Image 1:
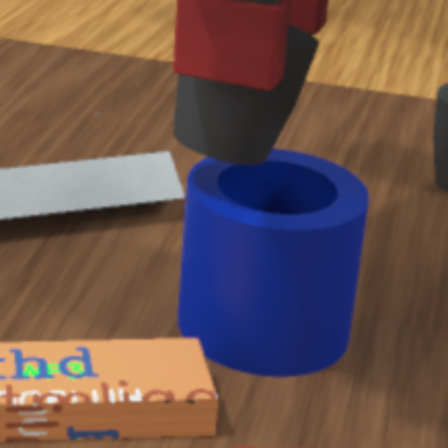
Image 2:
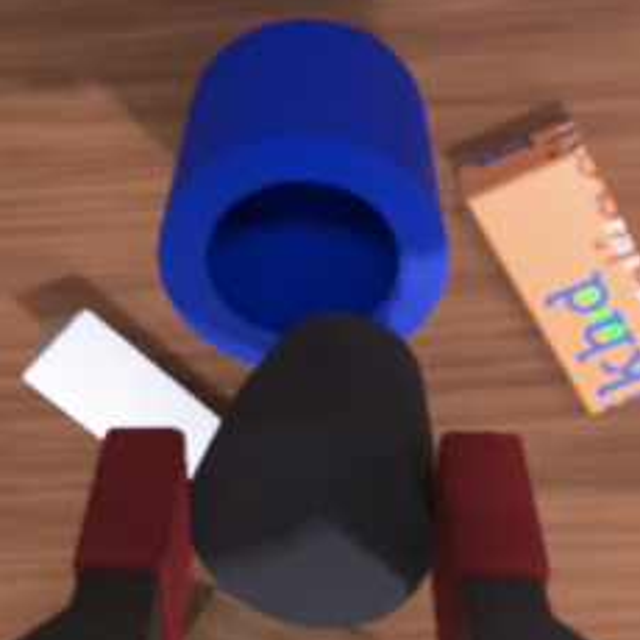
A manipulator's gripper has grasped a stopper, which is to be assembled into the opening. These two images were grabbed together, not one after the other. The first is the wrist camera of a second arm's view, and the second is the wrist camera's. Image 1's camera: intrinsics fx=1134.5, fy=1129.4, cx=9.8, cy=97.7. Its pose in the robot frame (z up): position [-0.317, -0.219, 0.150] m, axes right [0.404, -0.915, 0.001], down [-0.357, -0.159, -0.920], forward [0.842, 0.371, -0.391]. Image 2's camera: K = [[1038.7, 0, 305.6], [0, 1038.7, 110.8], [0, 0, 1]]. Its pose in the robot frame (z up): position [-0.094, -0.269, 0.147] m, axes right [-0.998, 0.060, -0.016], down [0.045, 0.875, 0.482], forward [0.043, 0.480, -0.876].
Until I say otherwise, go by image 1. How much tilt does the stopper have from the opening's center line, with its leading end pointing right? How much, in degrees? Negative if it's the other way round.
-11
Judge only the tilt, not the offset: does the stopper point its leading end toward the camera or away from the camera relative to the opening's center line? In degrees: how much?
Toward, 7°
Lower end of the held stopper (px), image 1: (219, 145)
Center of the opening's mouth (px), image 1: (276, 186)
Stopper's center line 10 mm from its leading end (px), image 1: (232, 103)
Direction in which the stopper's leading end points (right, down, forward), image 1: [-0.21, 0.93, 0.31]
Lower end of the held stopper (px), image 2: (344, 381)
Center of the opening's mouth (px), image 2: (302, 262)
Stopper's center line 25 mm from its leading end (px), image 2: (310, 510)
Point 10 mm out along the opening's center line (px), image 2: (301, 310)
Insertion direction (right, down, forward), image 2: [0.02, -0.48, 0.88]
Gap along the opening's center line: 10 mm
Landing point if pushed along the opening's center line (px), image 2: (343, 331)
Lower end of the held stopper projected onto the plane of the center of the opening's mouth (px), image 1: (216, 185)
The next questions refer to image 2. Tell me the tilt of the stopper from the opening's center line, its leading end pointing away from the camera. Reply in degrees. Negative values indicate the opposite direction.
9
